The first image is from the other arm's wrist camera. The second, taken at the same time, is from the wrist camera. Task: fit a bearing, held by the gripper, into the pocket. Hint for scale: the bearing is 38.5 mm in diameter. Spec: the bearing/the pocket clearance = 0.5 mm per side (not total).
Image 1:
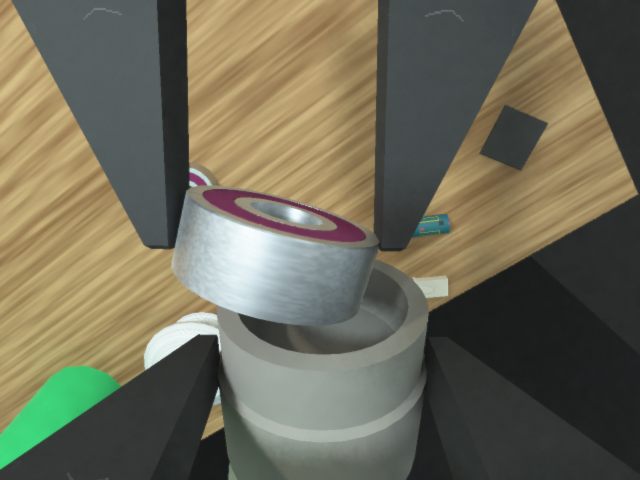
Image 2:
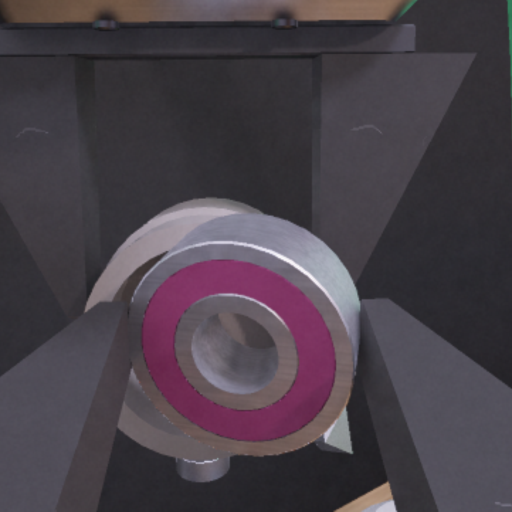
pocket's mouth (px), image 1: [322, 297]
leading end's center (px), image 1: [269, 279]
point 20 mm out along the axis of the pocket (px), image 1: [323, 218]
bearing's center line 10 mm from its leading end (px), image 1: [281, 233]
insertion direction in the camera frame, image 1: [-0.01, 0.90, 0.43]
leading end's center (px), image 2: [255, 312]
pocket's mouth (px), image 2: [200, 342]
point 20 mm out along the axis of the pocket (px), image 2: [192, 381]
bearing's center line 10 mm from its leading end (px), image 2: [241, 340]
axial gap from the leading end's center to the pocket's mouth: 10.1 mm
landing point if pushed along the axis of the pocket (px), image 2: [254, 299]
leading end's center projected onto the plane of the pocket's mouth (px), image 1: [271, 319]

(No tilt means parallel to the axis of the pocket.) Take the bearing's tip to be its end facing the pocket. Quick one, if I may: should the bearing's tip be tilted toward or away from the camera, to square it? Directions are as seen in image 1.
Away

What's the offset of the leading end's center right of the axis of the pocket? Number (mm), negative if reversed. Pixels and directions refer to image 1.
-11.5

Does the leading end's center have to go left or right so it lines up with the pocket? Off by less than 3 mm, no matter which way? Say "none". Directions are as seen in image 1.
right

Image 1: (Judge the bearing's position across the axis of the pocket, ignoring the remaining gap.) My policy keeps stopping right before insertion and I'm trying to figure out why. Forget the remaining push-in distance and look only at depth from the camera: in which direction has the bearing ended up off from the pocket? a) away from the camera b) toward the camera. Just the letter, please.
b

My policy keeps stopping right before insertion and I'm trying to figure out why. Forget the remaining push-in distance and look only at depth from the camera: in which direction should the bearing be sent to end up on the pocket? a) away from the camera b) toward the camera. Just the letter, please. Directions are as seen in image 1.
a
